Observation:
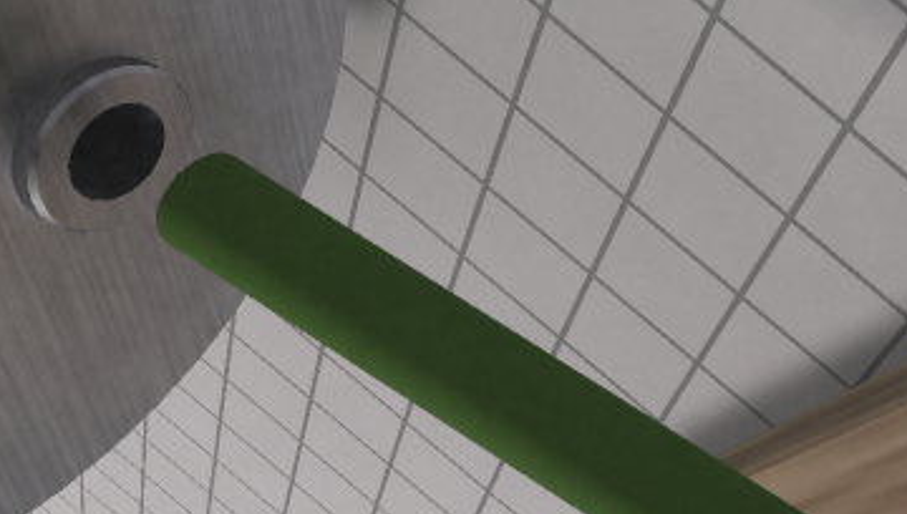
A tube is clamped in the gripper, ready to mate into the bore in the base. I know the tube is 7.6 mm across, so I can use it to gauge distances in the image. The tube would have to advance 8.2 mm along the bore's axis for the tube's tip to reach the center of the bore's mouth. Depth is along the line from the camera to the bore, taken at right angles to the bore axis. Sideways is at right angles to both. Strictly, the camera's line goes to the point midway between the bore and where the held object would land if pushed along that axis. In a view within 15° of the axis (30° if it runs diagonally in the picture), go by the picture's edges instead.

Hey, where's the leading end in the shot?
[201, 199]
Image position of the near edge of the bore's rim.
[82, 131]
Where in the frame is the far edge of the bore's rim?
[151, 171]
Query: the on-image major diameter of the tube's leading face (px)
111 px
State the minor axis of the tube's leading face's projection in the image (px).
67 px
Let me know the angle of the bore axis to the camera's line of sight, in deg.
48 degrees
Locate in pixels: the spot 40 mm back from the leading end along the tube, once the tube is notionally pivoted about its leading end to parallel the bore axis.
[654, 462]
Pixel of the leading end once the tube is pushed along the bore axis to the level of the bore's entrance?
[118, 151]
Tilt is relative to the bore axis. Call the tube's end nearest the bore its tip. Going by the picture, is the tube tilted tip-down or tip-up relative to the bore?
tip-up
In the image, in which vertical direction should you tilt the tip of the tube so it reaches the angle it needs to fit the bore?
Down
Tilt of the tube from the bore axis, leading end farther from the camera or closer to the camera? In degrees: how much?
closer, 4 degrees
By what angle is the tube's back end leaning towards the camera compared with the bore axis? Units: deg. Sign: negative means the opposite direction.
-4
